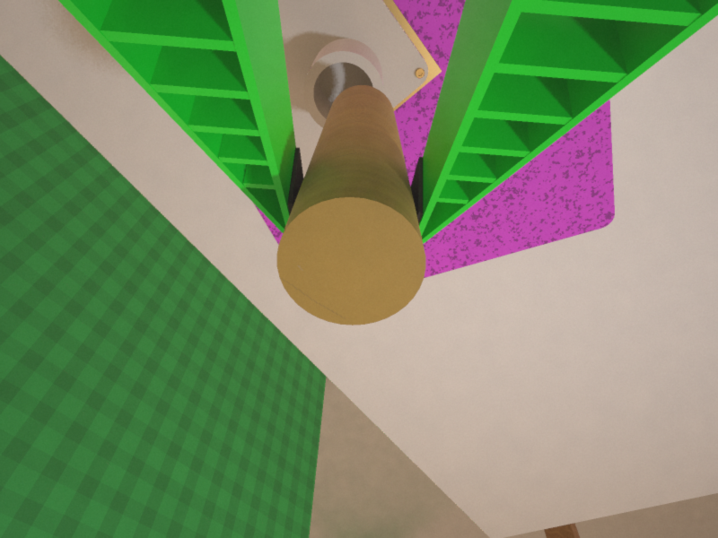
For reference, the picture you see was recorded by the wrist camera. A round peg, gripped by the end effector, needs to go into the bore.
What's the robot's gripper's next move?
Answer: Swing the round peg's back end 5° further from the camera, pivoting on its tip. Shift the round peg 9.6 mm to the left and 2.7 mm nearer to the camera. Then push it straight in.
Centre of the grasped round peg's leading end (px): x=361, y=120
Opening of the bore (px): x=343, y=95
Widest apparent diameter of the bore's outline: 63 px
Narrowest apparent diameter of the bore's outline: 60 px
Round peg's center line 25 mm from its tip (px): x=360, y=135
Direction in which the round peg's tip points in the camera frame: [0.02, -0.52, 0.85]
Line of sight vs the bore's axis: 15°
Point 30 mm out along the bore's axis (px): x=340, y=114
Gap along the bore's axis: 24.6 mm
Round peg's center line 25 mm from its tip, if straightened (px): x=360, y=141
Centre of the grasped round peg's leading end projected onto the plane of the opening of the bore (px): x=362, y=103
